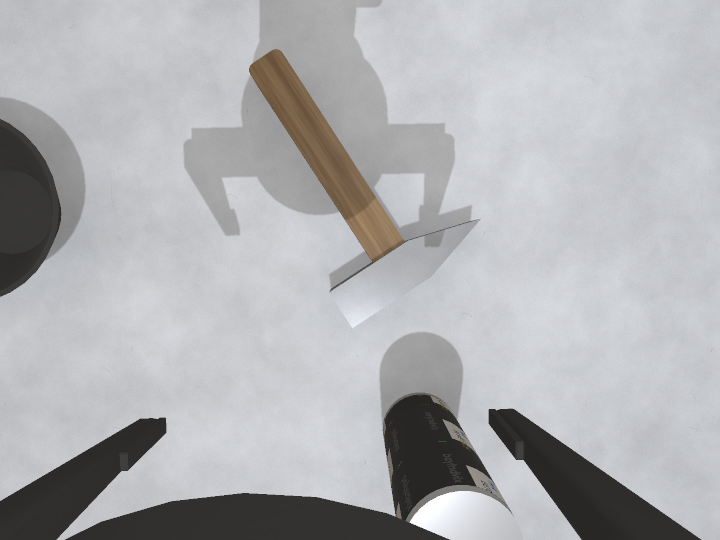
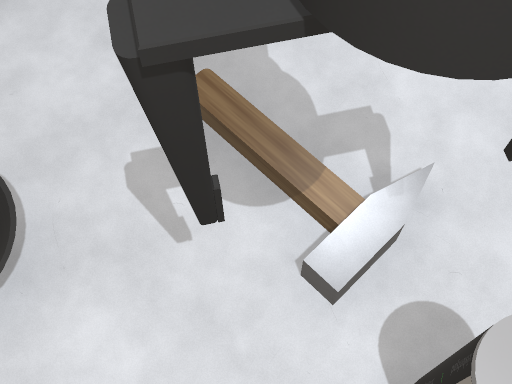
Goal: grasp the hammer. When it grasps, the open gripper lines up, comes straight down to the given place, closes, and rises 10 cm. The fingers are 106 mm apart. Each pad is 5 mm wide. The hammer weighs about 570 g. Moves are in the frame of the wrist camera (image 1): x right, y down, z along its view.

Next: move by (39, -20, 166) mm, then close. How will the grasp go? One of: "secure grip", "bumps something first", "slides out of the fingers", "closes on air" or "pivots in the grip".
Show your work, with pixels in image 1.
Open fingertips: (323, 315) and (477, 311)
Their height above the table: 10 mm
Way in: clear.
The fingers overlap it by 18 mm from their tips.
They meet a corner or a slope.
That's too steep for friction to hold.
Answer: slides out of the fingers

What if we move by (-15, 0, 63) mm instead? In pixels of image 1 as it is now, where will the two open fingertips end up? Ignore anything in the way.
(192, 379) and (419, 373)

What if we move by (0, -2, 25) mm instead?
(194, 396) and (470, 389)
